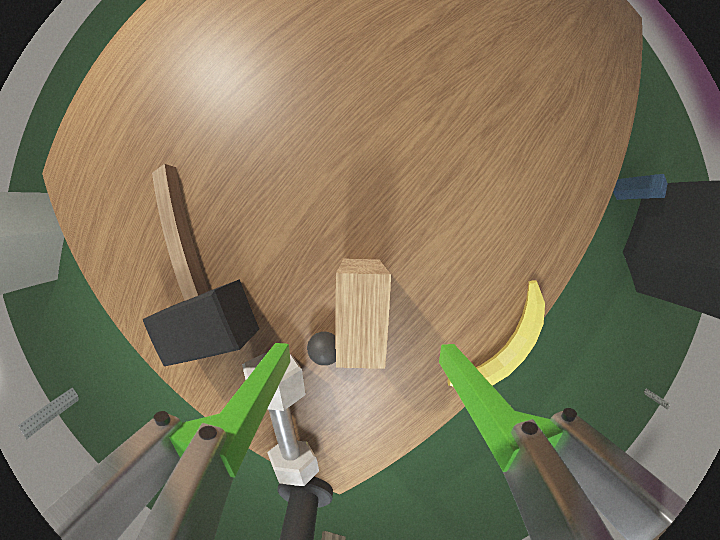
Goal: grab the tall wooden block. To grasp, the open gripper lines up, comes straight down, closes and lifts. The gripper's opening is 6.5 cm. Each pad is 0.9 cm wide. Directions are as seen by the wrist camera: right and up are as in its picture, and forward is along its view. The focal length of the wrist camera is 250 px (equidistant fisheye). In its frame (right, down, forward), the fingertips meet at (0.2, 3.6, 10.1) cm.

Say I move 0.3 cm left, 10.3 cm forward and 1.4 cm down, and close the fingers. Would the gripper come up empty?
No
